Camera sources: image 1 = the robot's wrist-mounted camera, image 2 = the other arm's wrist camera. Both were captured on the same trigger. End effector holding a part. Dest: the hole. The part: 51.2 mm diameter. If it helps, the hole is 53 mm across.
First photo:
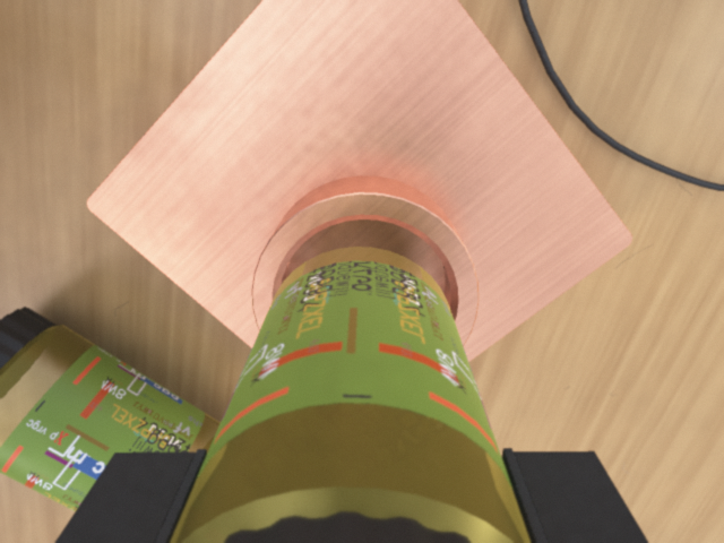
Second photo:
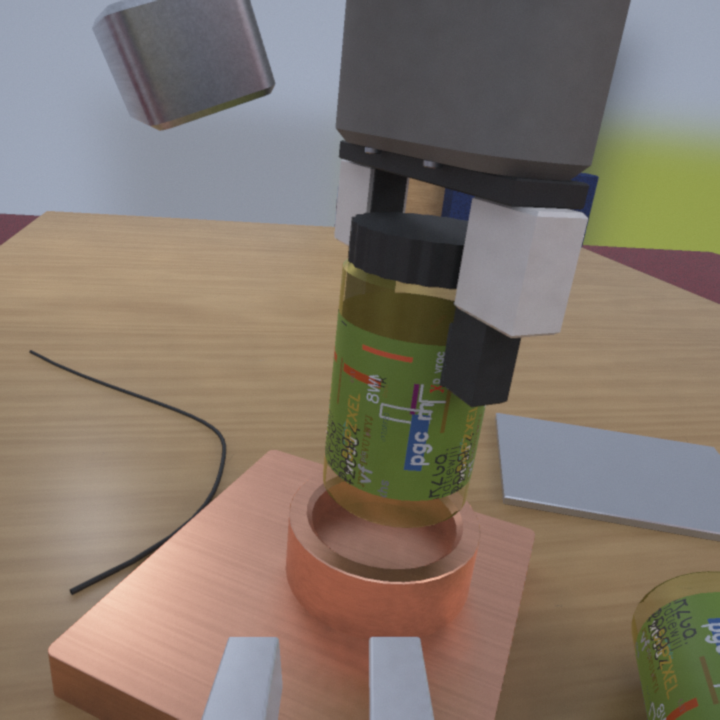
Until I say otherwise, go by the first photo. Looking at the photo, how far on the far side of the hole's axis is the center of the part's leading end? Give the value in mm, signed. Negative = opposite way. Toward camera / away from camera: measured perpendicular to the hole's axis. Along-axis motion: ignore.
1
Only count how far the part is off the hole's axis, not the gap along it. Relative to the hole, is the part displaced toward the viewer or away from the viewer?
Away from the viewer
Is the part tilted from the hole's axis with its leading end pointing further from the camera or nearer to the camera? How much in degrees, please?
0 degrees
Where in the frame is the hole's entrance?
[365, 304]
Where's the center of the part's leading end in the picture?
[360, 329]
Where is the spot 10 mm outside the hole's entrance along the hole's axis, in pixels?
[365, 320]
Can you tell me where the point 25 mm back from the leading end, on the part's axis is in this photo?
[358, 384]
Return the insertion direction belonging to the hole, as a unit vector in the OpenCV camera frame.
[0.00, -0.38, 0.93]
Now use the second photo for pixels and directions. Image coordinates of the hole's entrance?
[385, 513]
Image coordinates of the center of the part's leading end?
[394, 485]
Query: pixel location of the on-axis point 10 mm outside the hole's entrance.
[388, 490]
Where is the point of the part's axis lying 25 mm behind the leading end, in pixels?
[403, 423]
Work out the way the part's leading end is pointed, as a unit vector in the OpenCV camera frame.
[-0.11, 0.92, 0.38]
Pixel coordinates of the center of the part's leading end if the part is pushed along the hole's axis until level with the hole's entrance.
[389, 515]
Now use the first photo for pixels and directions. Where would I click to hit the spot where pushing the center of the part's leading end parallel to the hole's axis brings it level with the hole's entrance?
[360, 308]
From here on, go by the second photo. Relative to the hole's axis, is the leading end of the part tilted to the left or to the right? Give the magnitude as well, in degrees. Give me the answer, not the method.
0 degrees
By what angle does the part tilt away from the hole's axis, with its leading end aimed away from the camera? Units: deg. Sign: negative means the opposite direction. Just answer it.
0
